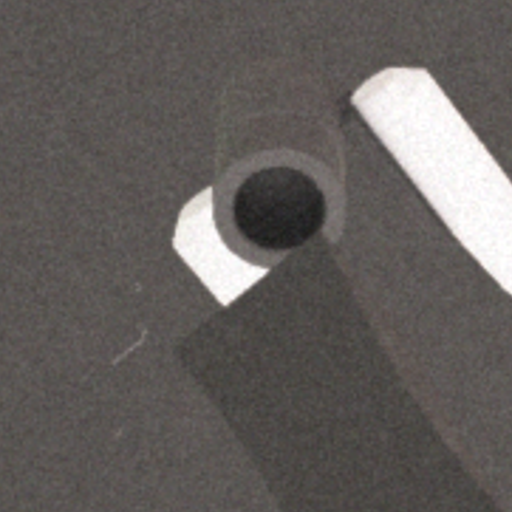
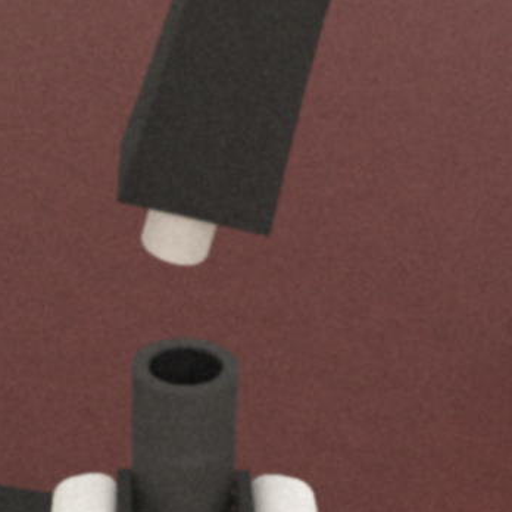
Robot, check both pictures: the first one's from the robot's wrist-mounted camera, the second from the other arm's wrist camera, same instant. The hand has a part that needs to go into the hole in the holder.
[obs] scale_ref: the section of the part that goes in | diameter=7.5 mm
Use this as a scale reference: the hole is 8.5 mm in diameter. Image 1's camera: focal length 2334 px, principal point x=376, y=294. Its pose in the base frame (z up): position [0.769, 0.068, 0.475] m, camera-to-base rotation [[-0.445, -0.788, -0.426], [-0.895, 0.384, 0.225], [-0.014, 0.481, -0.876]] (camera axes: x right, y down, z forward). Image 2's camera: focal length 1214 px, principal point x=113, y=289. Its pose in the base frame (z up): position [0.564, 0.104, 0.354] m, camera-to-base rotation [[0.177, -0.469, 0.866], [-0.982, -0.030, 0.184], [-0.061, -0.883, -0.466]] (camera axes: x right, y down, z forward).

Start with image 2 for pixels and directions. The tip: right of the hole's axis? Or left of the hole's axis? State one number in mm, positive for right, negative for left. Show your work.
Tip at x=173, y=247, hole at x=185, y=365
Gap along the axis ≈ 16.4 mm
Pushed straight in, it lands at x=171, y=374
Its miss has a component of 13.4 px left
Scale that way ≈ 8.54 px/mm
Offset = 13.4 / 8.54 = 1.6 mm
=> -1.6

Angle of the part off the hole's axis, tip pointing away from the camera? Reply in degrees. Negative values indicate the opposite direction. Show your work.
If it were straight, the part would be seen about 64° from end-on
It's seen about 62° from end-on
Its back end leans 64 - 62 = 2° toward the camera, so its tip points away from the camera
=> 2

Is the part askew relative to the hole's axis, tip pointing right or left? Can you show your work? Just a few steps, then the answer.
Tip at x=173, y=247
20 mm back along its center line: x=224, y=80
If it were straight, that would be at x=176, y=72
The difference has a component of 47.8 px right
At about 9.81 px/mm, that's 47.8 / 9.81 = 4.9 mm
Its back end leans asin(4.9 / 20) = 14° that way, so its tip points left
=> Left

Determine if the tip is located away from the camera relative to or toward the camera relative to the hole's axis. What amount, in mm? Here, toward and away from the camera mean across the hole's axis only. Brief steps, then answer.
Image 2: tip at x=173, y=247, hole at x=185, y=365
Image 1: tip at x=276, y=316, hole at x=279, y=210
Let g be the gap along the axis, d the offset away from image 2's camera, and s the offset to the right in image 2
s ≈ -1.6 mm
In image 2 it looks 12.9 mm out along the axis: 0.85 g + 0.53 d = 12.9
In image 1 it looks 9.4 mm out along the axis: 0.43 g - 0.74 d - 0.52 s = 9.4
Solving: g = 16.4 mm, d = -2.0 mm
=> Toward, 2.0 mm
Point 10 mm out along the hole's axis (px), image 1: x=278, y=257
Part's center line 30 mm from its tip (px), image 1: x=361, y=456
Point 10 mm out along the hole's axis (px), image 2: x=187, y=290
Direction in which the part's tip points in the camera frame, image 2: [-0.23, 0.83, 0.50]
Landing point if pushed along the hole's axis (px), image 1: x=277, y=235

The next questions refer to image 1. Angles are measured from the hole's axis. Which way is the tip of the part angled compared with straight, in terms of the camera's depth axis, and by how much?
Away from the camera, 6°

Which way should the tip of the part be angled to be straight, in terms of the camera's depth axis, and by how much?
Toward the camera, 6°
